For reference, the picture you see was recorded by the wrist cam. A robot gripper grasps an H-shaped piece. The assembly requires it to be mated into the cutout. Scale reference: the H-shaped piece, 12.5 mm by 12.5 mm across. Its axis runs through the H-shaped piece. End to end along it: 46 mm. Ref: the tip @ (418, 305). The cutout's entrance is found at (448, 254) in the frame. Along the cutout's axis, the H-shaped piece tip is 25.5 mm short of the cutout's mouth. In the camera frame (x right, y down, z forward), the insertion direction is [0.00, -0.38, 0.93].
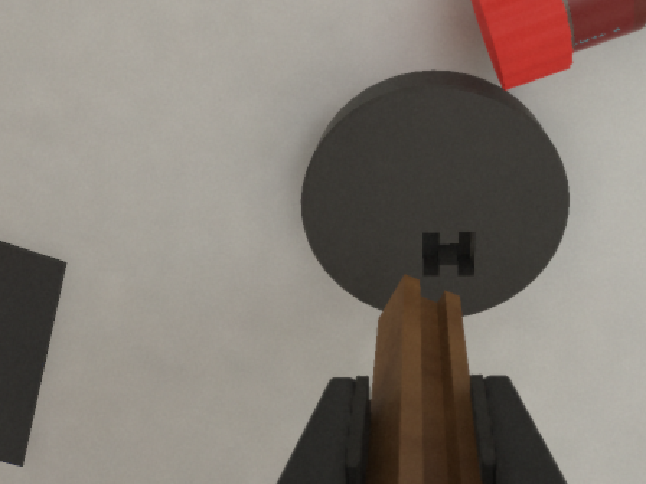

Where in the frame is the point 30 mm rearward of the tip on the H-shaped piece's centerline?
(420, 436)

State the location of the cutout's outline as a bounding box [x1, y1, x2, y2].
[422, 232, 475, 276]

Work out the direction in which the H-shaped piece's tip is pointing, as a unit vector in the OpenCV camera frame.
[0.00, -0.38, 0.93]

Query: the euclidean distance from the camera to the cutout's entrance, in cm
13.6 cm

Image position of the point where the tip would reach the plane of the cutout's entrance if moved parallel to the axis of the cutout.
(417, 237)

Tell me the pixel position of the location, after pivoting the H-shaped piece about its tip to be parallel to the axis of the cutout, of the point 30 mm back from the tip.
(420, 436)

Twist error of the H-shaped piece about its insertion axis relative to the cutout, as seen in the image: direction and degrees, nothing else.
clockwise 27.0°

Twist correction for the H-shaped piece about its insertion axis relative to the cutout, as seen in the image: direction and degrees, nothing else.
counterclockwise 27.0°

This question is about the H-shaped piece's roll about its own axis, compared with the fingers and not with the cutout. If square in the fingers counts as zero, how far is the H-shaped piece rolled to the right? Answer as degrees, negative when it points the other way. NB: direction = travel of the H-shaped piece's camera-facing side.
27.0

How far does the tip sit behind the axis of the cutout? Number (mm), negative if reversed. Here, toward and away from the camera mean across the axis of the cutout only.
-6

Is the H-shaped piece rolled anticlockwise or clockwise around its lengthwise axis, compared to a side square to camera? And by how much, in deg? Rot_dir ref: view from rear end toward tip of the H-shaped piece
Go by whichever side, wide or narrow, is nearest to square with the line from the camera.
clockwise, 27.0°

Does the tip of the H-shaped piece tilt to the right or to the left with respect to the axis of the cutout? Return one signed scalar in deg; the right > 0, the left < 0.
0.0

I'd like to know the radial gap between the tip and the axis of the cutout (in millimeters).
10 mm
